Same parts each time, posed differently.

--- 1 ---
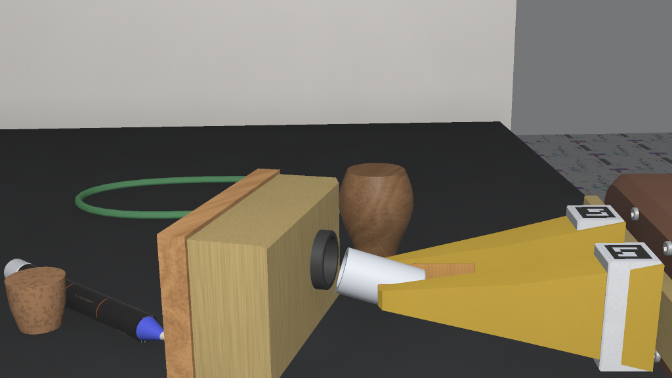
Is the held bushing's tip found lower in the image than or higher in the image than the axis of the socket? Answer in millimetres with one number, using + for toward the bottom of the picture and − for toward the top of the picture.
3.1
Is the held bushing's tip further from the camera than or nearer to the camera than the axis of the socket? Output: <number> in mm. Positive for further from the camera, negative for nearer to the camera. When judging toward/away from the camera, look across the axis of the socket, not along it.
-1.4
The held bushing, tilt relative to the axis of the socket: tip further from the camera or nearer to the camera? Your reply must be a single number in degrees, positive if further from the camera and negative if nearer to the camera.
-20
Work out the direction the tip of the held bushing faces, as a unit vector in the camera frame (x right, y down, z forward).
[-0.96, -0.28, -0.07]

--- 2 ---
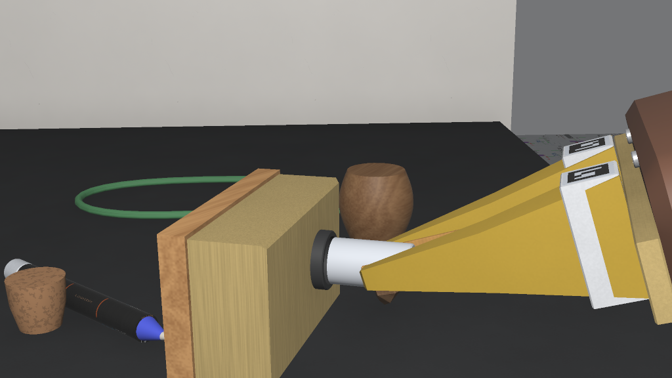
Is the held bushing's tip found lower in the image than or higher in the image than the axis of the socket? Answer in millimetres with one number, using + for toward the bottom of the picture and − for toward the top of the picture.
0.0
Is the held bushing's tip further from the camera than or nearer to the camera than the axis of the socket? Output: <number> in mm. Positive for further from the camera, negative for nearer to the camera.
0.0
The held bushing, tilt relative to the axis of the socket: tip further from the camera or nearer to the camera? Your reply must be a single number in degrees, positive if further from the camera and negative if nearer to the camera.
0
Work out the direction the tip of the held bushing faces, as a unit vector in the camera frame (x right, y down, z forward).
[-0.96, -0.06, 0.26]

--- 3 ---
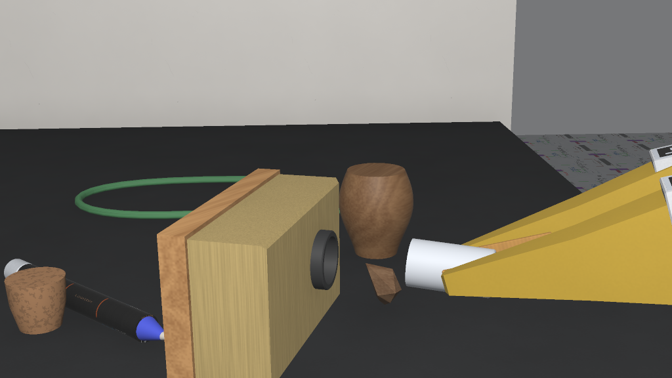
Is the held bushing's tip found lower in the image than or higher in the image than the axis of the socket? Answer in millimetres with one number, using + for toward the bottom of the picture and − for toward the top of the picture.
-1.7
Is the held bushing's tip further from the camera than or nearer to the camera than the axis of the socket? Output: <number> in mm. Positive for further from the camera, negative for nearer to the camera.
-1.9
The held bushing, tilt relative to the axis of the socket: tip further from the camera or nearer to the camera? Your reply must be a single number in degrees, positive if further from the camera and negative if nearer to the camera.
-1
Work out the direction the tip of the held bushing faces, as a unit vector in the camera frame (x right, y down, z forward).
[-0.96, -0.12, 0.24]

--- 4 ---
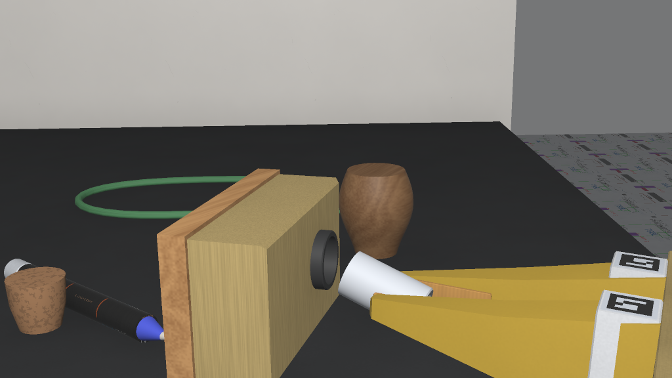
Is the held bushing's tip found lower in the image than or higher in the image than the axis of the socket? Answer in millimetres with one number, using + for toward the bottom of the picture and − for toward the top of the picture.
3.8
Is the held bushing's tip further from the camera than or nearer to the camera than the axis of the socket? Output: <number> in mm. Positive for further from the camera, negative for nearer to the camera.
-4.2
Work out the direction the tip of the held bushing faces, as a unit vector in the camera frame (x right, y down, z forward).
[-0.86, -0.42, 0.27]

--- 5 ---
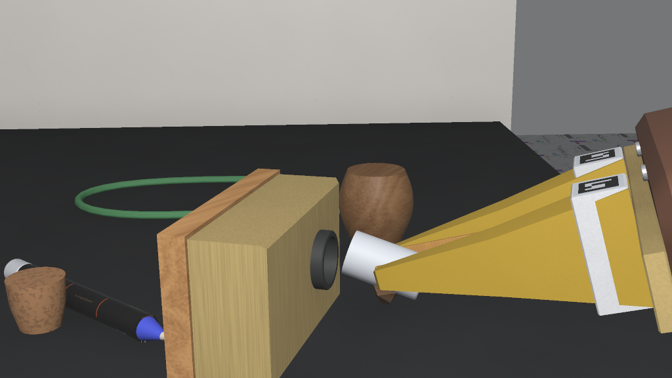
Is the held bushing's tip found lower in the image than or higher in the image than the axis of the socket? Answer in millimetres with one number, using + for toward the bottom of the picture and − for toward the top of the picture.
-3.6
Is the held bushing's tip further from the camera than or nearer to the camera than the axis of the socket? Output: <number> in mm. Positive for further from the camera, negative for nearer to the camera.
8.8
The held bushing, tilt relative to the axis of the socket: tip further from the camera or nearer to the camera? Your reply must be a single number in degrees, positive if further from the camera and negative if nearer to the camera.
-9
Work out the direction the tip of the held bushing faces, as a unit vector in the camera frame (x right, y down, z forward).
[-0.94, -0.33, 0.13]

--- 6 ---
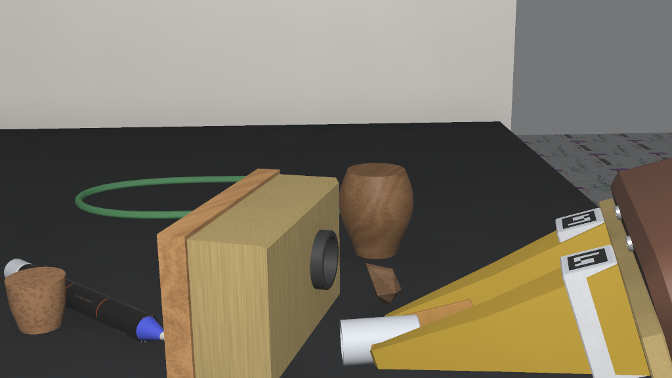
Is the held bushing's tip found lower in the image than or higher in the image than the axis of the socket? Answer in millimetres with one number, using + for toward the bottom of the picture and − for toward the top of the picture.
29.2
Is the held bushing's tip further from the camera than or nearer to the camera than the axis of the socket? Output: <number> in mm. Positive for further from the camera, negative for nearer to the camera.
14.1
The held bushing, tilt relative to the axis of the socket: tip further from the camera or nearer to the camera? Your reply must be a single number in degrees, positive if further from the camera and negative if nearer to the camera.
-18
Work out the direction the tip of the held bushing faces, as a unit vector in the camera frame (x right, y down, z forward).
[-1.00, 0.06, -0.07]

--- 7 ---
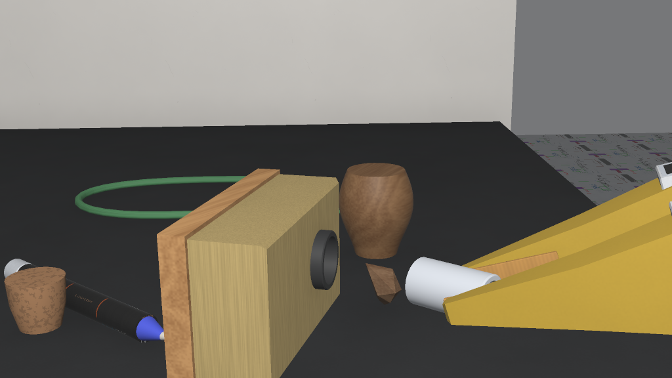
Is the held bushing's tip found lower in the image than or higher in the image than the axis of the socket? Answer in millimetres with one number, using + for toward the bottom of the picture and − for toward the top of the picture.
4.3
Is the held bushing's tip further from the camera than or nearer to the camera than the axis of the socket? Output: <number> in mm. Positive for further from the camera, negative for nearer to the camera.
-0.5
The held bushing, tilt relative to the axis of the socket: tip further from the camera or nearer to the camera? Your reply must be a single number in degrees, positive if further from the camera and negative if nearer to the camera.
25
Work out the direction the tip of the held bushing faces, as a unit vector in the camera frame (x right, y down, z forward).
[-0.75, -0.14, 0.65]

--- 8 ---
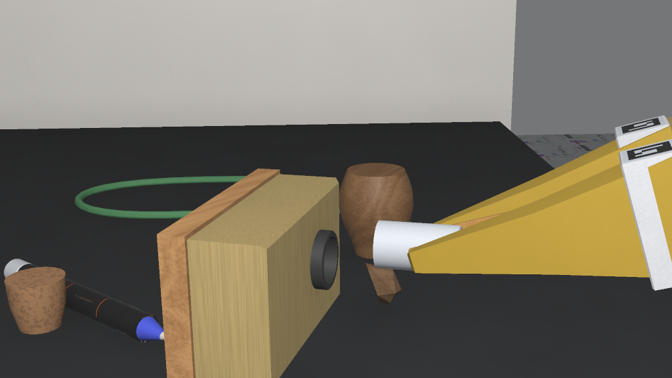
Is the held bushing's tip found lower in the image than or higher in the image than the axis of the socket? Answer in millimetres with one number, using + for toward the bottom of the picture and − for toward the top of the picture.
-7.1
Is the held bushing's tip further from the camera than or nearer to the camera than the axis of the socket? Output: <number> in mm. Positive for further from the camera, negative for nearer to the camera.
-3.0
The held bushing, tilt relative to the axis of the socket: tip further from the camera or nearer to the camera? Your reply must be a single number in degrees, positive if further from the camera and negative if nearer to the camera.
-1
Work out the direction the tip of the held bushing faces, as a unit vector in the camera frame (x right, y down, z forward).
[-0.97, -0.05, 0.25]
